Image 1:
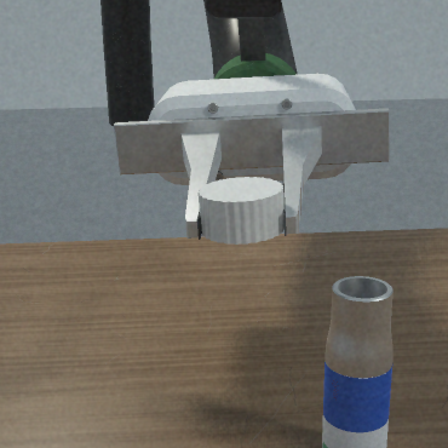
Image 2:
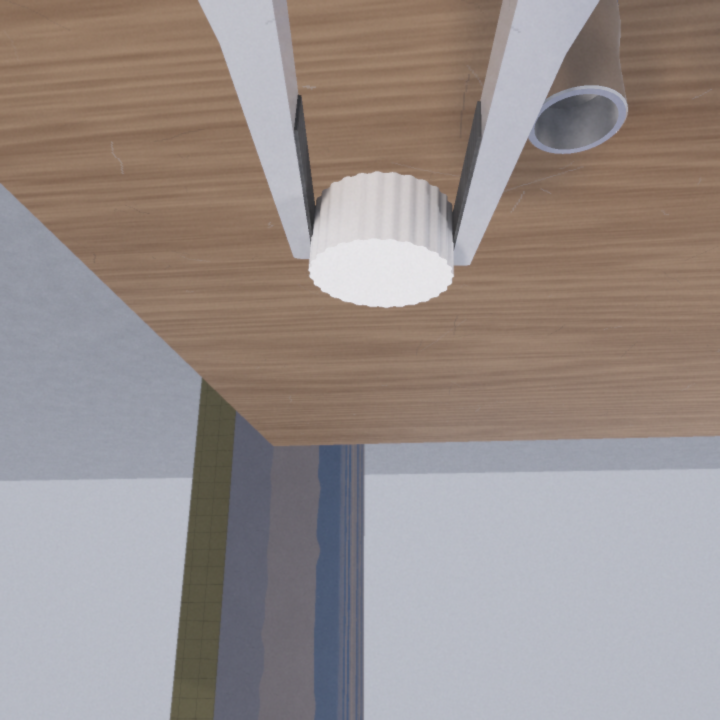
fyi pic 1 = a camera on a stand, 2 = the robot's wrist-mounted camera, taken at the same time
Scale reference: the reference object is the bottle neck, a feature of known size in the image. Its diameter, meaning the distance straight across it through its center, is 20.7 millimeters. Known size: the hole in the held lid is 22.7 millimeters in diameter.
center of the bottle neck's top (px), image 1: (362, 287)
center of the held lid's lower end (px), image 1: (243, 229)
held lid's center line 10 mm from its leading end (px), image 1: (241, 200)
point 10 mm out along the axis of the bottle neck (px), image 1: (363, 260)
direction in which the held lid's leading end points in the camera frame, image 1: [0.06, 0.92, 0.38]
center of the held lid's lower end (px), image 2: (383, 214)
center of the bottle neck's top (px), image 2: (575, 123)
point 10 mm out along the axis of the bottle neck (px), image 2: (581, 162)
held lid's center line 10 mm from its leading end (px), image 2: (381, 258)
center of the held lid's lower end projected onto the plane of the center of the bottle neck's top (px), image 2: (382, 127)
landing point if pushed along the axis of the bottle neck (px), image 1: (244, 288)
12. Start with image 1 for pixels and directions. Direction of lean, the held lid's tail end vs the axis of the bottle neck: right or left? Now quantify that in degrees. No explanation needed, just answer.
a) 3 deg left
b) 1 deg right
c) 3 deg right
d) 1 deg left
a
